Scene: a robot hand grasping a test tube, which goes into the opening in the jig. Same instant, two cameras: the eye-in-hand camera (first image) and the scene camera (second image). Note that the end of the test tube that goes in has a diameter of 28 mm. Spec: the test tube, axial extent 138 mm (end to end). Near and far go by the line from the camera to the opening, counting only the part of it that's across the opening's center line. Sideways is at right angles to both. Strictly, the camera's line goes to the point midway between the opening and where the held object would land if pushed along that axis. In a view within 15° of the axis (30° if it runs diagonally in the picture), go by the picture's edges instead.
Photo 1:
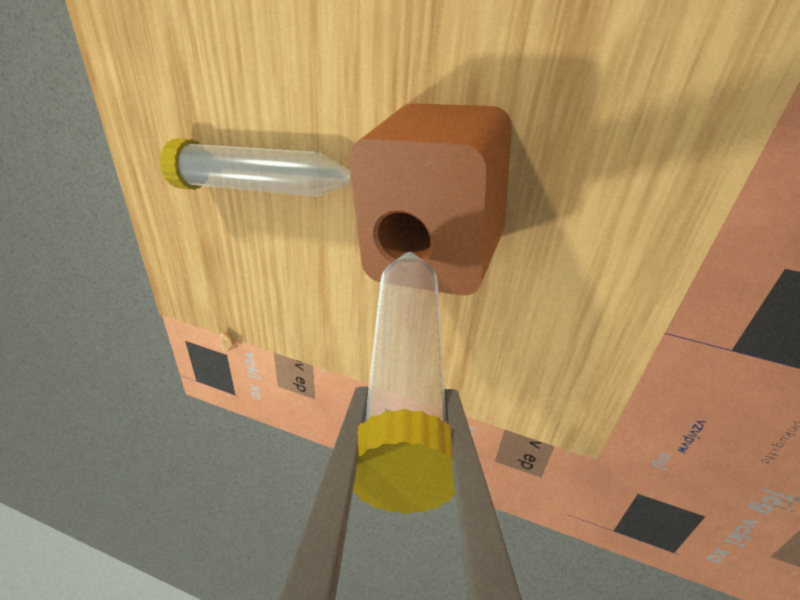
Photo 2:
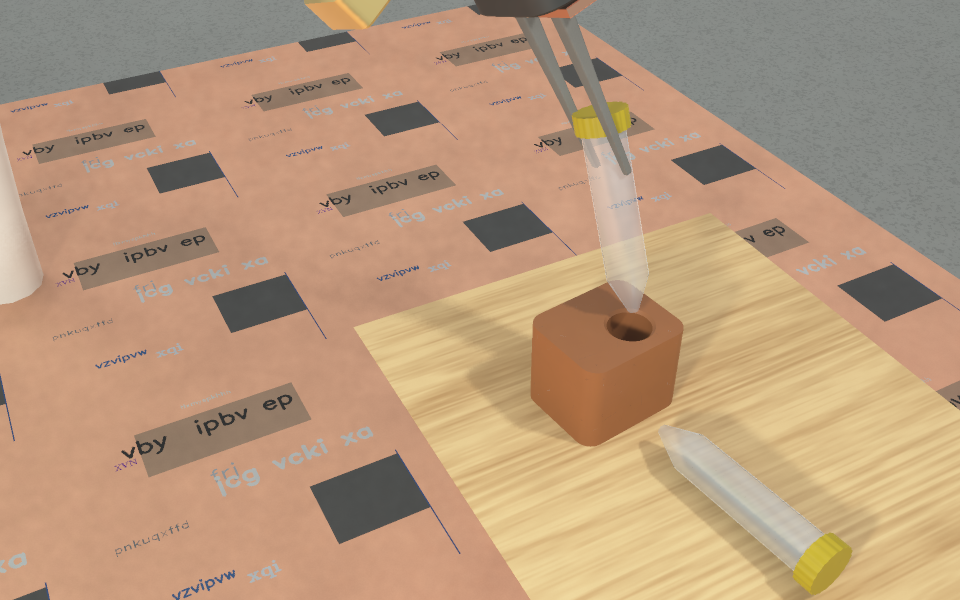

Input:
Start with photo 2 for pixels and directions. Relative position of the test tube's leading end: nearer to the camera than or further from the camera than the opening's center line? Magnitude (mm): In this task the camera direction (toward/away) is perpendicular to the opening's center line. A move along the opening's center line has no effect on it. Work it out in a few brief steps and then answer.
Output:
Photo 2: tip at (633, 310), opening at (629, 324)
Photo 1: tip at (409, 257), opening at (402, 239)
Let g be the gap along the axis, d the offset away from photo 2's camera, and s the offset to the right in photo 2
s ≈ 1.4 mm
In photo 2 it looks 9.6 mm out along the axis: 0.77 g + 0.63 d = 9.6
In photo 1 it looks 8.8 mm across the axis (right is positive): 0.98 d - 0.2 s = 8.8
Solving: g = 4.9 mm, d = 9.3 mm
Answer: further, 9.3 mm

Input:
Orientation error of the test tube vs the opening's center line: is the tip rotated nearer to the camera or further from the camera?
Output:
nearer

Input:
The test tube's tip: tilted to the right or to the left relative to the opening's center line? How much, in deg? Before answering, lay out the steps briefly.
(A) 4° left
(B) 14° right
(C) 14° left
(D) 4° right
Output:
Tip at (633, 310)
50 mm back along its center line: (621, 241)
If it were straight, that would be at (640, 249)
The difference has a component of 19.5 px to the left
At about 1.57 px/mm, that's 19.5 / 1.57 = 12.4 mm
Its rear end leans asin(12.4 / 50) = 14° that way, so its tip points to the right
Answer: B
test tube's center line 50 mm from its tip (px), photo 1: (408, 312)
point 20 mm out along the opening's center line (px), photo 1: (388, 258)
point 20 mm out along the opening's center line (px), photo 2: (632, 300)
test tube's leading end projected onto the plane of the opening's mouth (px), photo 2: (632, 315)
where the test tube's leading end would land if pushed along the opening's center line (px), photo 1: (412, 253)
